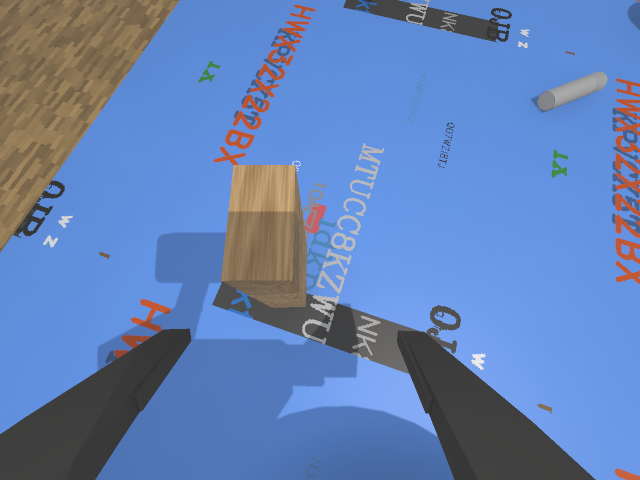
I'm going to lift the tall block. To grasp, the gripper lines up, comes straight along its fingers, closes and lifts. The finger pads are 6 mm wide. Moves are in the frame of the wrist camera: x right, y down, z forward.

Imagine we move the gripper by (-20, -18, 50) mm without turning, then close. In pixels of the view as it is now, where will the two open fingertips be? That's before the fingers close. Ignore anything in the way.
(196, 272) and (337, 273)

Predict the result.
It's held firmly, and lifts cleanly.

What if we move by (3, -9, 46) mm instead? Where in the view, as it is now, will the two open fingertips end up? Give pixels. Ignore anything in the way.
(235, 289) and (380, 290)

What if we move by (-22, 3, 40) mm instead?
(183, 314) and (334, 315)

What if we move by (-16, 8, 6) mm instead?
(160, 347) and (355, 349)
